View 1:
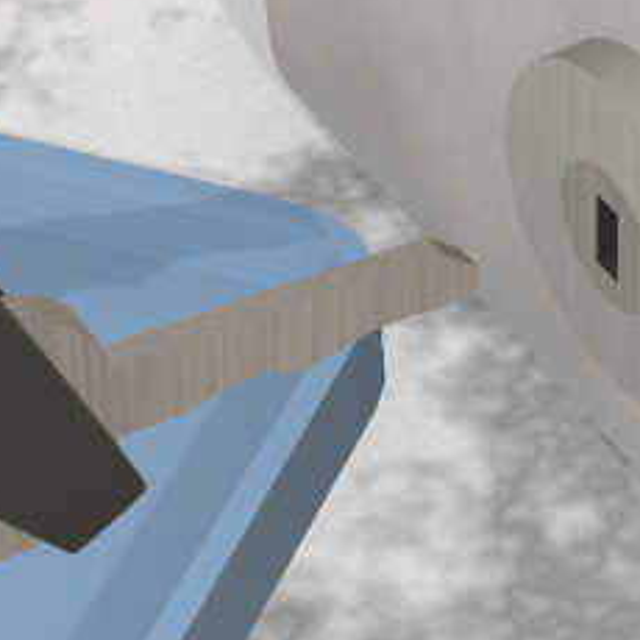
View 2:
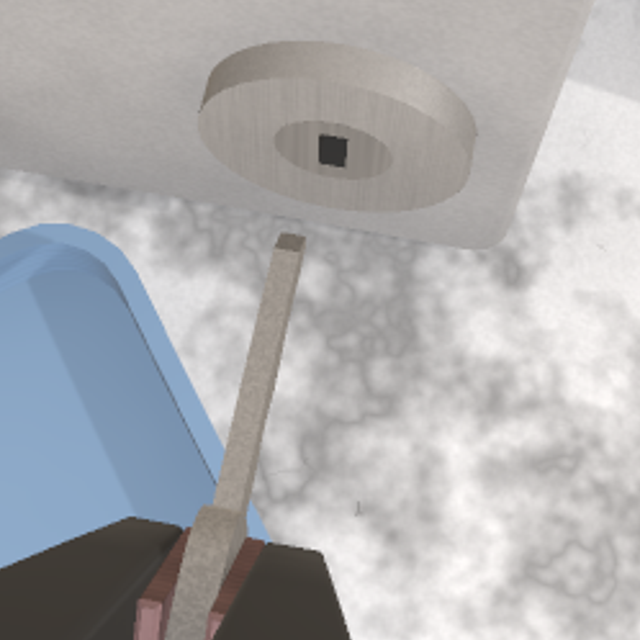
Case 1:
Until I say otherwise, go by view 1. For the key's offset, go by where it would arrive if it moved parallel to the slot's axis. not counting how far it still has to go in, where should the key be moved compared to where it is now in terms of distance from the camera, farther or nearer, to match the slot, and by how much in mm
nearer, 0.7 mm
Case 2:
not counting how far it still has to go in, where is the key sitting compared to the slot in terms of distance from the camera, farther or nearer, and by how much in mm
farther, 0.7 mm
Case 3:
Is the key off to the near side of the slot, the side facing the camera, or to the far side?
far
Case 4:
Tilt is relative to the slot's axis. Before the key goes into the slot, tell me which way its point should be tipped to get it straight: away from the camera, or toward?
Toward
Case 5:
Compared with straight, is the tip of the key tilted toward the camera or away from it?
The tip is tilted 3° away from the camera.
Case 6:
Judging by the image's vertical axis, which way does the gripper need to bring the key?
Down
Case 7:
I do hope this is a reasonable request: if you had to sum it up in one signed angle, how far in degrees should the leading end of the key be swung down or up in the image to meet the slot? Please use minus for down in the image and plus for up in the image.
+4°
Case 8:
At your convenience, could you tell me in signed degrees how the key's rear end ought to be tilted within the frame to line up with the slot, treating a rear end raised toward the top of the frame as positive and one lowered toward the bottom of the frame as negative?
-4°
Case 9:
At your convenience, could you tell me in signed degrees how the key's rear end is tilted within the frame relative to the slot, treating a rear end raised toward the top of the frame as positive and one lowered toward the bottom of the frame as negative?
+4°
